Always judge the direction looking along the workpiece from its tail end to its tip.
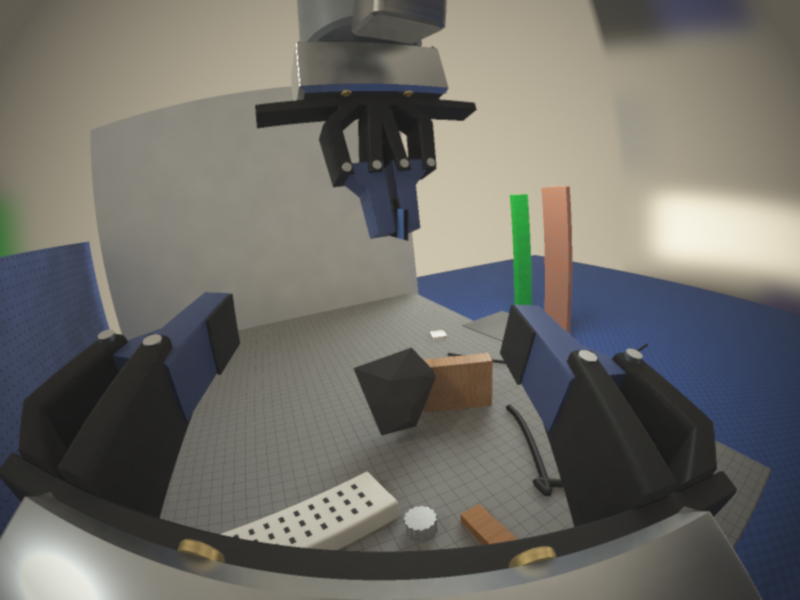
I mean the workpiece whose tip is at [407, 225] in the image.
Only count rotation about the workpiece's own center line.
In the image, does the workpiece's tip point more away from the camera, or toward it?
Toward

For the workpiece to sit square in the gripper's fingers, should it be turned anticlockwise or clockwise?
Clockwise
